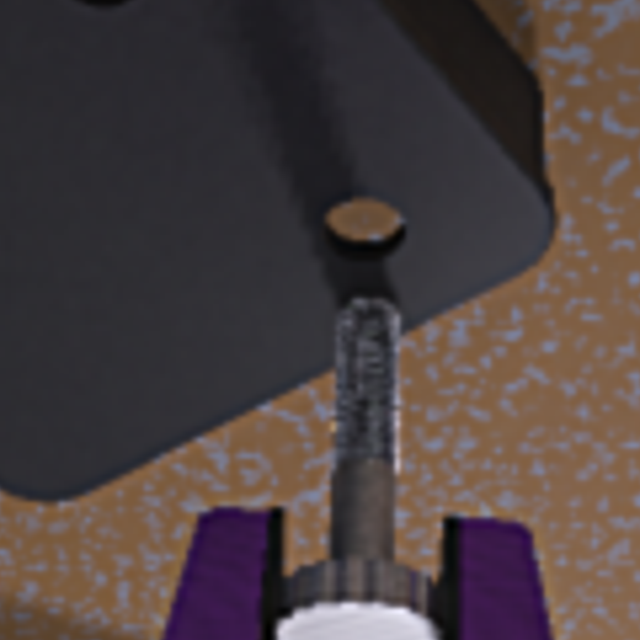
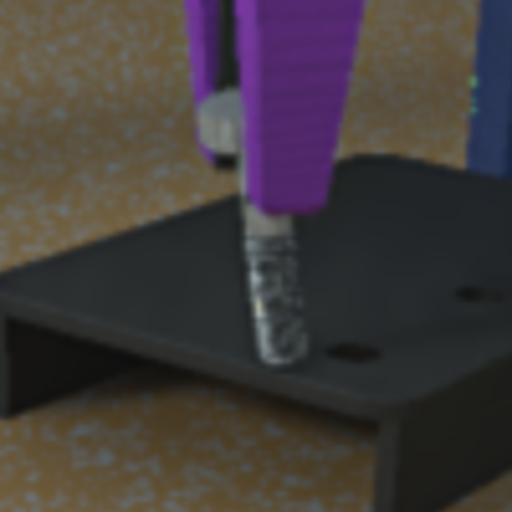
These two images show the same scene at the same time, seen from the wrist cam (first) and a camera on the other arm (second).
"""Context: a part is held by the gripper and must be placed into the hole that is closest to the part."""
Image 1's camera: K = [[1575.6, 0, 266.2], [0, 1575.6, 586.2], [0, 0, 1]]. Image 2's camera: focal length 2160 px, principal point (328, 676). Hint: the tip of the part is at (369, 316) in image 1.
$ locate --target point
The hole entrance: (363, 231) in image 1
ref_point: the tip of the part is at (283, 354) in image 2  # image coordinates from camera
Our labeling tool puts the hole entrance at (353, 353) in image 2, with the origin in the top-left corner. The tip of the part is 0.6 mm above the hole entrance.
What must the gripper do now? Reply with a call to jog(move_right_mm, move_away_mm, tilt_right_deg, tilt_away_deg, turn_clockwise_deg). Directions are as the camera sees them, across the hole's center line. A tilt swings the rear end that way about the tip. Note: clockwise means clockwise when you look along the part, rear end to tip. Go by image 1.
jog(-0.9, -9.9, -1, -9, 0)
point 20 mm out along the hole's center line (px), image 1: (355, 402)
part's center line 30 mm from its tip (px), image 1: (359, 606)
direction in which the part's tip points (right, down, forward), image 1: [0.06, -0.90, 0.42]
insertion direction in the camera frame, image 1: [0.07, -0.82, 0.56]
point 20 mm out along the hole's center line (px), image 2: (363, 202)
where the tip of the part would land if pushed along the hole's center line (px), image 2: (282, 358)
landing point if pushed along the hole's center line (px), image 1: (369, 311)

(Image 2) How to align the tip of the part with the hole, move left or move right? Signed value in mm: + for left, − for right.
-9.1

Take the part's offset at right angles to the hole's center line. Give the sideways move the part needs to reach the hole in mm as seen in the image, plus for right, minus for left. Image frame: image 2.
+9.1 mm

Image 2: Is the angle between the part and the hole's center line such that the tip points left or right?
right
